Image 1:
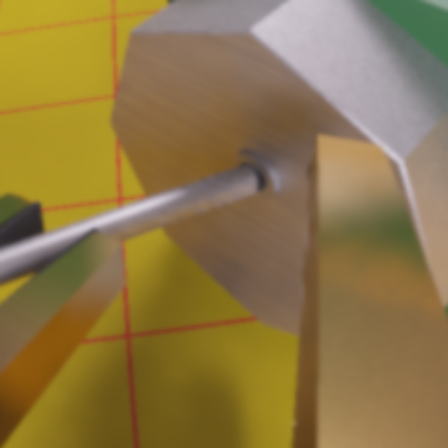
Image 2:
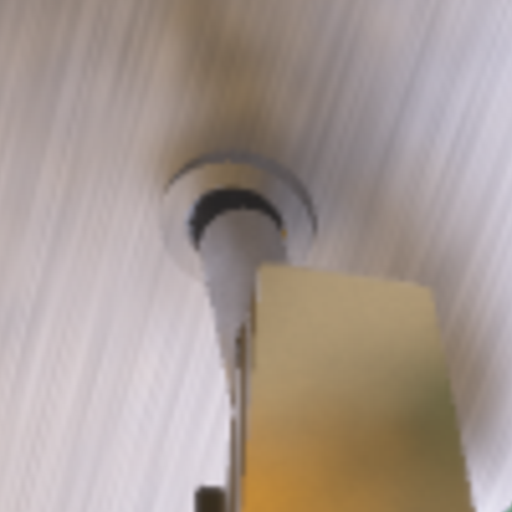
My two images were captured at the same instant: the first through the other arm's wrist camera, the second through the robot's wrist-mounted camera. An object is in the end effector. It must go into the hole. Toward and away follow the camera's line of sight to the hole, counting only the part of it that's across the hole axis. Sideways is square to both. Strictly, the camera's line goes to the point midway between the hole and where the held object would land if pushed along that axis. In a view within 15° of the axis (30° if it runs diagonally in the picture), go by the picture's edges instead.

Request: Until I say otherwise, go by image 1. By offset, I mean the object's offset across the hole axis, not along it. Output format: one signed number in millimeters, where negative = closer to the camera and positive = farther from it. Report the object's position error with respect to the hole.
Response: -1
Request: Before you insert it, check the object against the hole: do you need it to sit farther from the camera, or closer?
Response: Farther
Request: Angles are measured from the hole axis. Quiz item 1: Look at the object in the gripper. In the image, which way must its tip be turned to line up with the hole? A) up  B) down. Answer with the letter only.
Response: A
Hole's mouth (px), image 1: [252, 177]
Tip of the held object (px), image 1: [251, 178]
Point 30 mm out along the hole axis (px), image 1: [161, 262]
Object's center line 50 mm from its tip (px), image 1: [44, 251]
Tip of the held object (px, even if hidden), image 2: [240, 244]
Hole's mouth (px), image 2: [235, 229]
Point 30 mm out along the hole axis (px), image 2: [155, 454]
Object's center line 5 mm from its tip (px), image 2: [246, 266]
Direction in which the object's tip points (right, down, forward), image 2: [-0.08, -0.26, 0.96]
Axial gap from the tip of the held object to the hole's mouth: 1 mm
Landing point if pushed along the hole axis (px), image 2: [243, 237]
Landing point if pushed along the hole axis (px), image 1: [253, 175]
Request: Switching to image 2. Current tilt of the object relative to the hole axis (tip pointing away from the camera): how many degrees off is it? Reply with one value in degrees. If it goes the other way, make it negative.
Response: 16
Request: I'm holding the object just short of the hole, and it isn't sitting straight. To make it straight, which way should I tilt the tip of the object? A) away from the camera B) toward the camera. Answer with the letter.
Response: B
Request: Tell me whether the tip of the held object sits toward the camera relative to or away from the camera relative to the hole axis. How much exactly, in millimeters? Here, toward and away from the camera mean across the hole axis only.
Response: 0 mm
